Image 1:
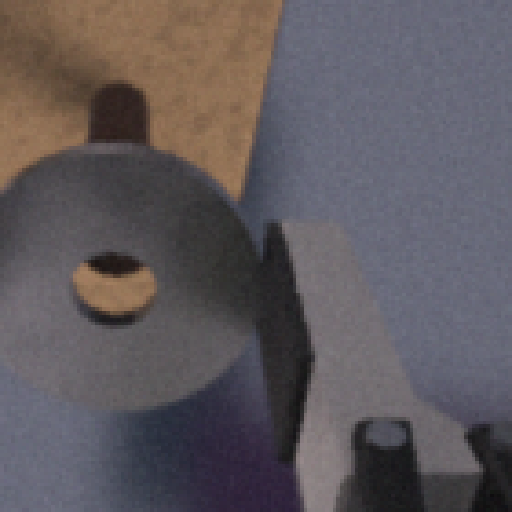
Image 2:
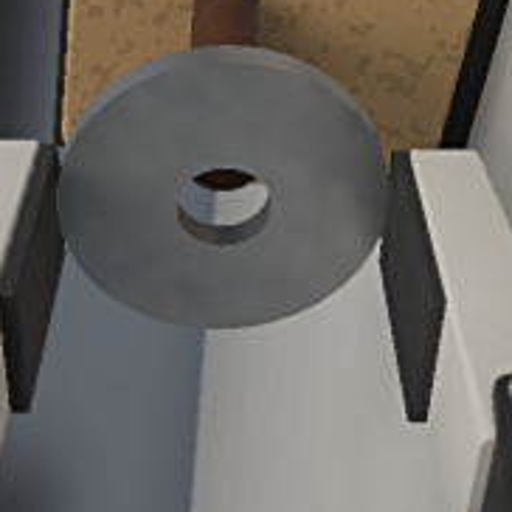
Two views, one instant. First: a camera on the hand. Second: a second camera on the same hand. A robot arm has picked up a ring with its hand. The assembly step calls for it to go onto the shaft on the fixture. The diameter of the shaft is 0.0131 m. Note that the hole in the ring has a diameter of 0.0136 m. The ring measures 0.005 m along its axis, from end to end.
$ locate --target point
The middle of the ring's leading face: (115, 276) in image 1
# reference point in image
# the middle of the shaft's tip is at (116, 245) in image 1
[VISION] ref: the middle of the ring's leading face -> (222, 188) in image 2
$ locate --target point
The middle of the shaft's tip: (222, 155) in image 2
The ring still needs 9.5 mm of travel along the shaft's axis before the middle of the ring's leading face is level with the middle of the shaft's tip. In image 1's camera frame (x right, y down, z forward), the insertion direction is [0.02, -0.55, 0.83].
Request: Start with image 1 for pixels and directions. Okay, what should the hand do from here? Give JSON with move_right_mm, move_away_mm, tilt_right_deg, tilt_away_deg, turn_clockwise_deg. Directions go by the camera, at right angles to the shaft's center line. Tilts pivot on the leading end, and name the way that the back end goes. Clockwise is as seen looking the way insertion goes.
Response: {"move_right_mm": 0.0, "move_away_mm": 0.0, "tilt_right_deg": 3, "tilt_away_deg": 4, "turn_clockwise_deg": 0}
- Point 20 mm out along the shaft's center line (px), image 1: (114, 314)
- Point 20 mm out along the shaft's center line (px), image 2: (221, 229)
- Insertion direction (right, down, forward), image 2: [0.02, -0.55, 0.84]
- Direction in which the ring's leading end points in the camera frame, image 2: [-0.03, -0.60, 0.80]
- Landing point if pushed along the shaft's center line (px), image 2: (223, 155)
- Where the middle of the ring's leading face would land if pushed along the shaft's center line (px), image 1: (116, 245)
